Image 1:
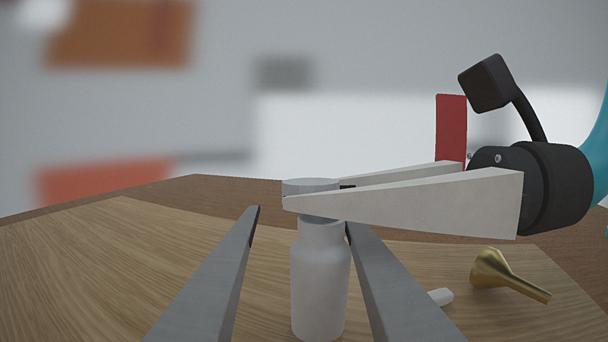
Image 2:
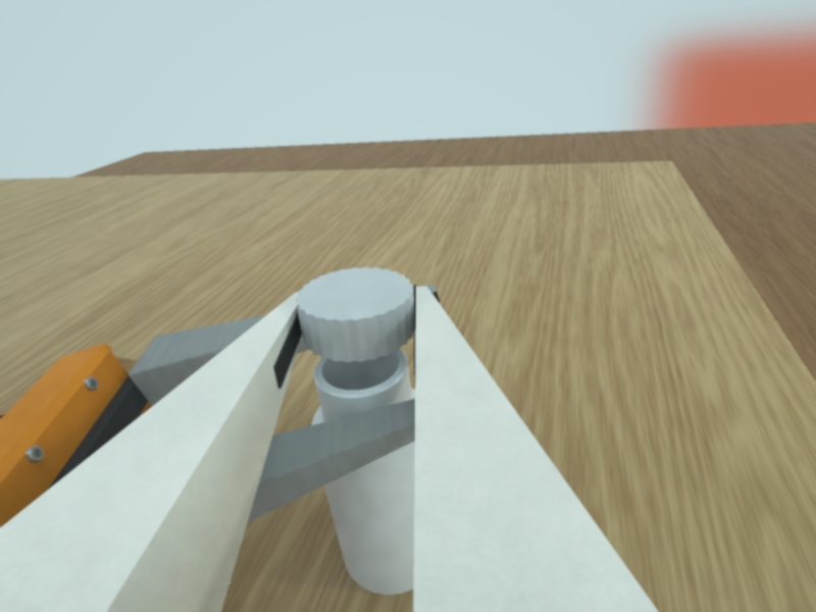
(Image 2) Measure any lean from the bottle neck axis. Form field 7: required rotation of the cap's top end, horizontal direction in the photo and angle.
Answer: Left, 2.4°
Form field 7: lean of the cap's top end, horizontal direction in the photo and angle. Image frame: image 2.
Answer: Right, 2.4°
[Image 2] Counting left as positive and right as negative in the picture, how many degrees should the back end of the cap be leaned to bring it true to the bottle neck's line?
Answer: 2.4°
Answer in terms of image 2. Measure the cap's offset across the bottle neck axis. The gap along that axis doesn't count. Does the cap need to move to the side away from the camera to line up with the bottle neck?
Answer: No
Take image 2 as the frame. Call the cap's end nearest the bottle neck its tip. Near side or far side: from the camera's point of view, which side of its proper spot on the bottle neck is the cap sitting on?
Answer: Far side
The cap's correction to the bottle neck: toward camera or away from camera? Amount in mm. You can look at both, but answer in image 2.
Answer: Toward camera, 6.3 mm.
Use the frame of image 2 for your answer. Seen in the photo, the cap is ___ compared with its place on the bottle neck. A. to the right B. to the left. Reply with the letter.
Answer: A
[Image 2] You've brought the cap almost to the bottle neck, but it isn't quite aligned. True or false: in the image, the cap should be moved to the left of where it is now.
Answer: True
